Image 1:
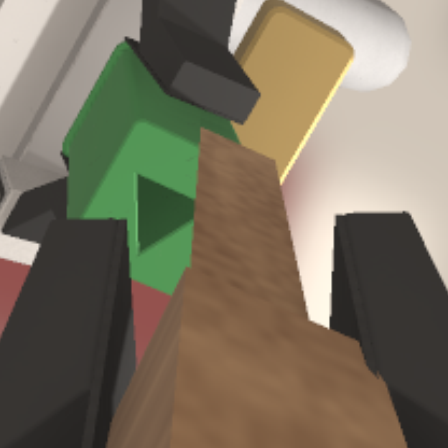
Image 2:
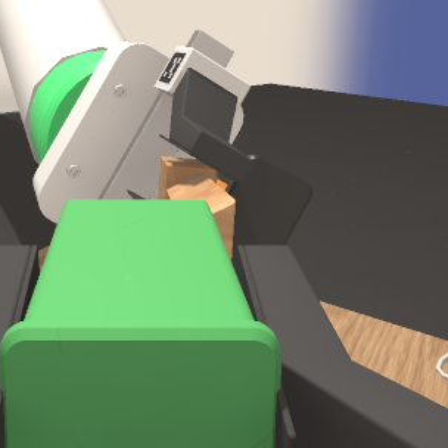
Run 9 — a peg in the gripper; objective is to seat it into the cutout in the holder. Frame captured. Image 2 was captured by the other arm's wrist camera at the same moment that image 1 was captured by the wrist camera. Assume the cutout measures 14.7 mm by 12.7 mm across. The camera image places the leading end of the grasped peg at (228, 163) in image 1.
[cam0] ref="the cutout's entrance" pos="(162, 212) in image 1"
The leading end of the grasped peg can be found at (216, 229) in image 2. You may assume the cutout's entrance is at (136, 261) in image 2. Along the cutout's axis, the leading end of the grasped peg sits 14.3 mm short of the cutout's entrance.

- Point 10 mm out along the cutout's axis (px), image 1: (168, 240)
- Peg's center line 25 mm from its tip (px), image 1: (230, 227)
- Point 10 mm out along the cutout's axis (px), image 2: (135, 240)
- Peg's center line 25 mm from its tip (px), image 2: (202, 209)
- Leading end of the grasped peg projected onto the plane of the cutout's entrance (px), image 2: (227, 258)
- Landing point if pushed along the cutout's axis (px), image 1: (214, 130)
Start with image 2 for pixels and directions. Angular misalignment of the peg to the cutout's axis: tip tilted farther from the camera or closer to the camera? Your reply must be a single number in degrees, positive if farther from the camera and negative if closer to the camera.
-10
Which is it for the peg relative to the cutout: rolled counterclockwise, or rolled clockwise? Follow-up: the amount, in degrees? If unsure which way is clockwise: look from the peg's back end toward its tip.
4° counterclockwise
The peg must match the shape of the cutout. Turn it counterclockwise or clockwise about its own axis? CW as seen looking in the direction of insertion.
Clockwise
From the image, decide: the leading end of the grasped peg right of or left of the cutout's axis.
Right
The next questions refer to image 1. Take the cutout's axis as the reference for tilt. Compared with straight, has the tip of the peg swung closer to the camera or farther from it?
farther
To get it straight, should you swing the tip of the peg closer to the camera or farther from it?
closer
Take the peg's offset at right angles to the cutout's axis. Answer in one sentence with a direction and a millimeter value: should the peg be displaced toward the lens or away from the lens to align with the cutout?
It should be displaced 12 mm away from the lens.
